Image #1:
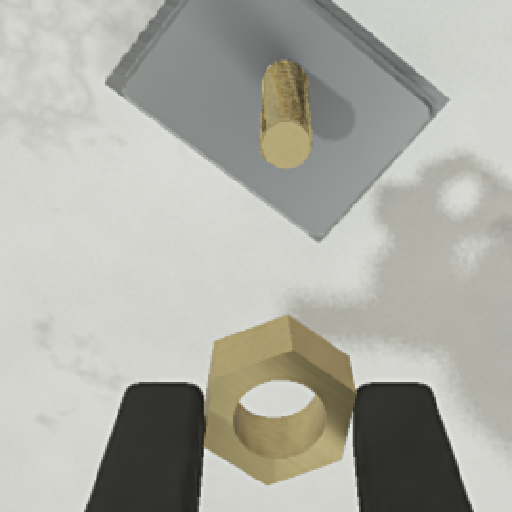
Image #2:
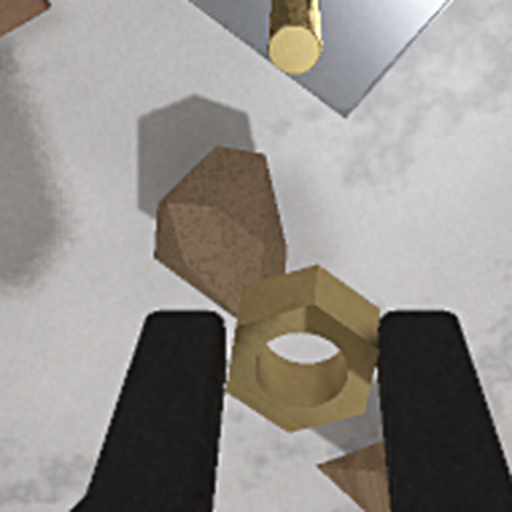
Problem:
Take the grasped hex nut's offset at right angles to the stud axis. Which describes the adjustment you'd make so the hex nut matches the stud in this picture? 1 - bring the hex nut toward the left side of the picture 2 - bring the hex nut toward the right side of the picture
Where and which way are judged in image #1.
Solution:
2
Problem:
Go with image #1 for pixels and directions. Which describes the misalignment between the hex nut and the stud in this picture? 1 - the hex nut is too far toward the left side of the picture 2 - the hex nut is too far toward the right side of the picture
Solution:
1
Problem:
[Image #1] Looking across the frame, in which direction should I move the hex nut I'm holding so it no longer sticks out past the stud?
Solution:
To the right.
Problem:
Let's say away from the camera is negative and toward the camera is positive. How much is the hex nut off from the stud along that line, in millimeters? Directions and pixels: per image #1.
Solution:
+3.3 mm
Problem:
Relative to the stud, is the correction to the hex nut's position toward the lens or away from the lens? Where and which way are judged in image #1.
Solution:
Away from the lens
